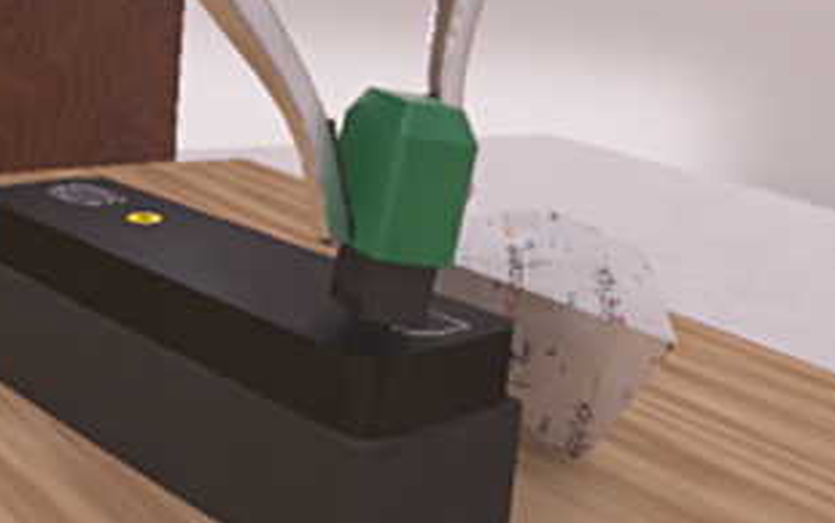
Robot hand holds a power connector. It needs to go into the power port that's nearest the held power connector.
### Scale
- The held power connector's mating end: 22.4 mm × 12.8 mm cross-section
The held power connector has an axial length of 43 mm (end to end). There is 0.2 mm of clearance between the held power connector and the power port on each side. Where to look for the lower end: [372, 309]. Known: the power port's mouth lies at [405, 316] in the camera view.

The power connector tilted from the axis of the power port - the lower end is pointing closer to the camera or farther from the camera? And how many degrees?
closer, 3°

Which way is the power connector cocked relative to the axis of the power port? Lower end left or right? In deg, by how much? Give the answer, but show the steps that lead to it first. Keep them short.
Lower end at [372, 309]
30 mm back along its center line: [402, 162]
If it were straight, that would be at [383, 161]
The difference has a component of 18.9 px right
At about 5.14 px/mm, that's 18.9 / 5.14 = 3.7 mm
Its top leans asin(3.7 / 30) = 7° that way, so its lower end points left
So: left, 7°

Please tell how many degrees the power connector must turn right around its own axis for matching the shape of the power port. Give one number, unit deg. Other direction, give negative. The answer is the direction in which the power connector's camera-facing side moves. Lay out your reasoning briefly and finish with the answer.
Across its lower end, its midline runs from [343, 307] to [400, 311]
Matched to the power port, that would run from [349, 310] to [394, 308]
So it's rolled about 18° left
So: +18

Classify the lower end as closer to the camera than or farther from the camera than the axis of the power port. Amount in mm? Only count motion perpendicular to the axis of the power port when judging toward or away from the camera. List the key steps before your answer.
Lower end at [372, 309], power port at [405, 316]
Gap along the axis ≈ 3.5 mm
Pushed straight in, it lands at [371, 326]
Its miss has a component of 12.5 px closer to the camera
Scale that way ≈ 1.46 px/mm
Offset = 12.5 / 1.46 = 8.6 mm
So: closer, 8.6 mm
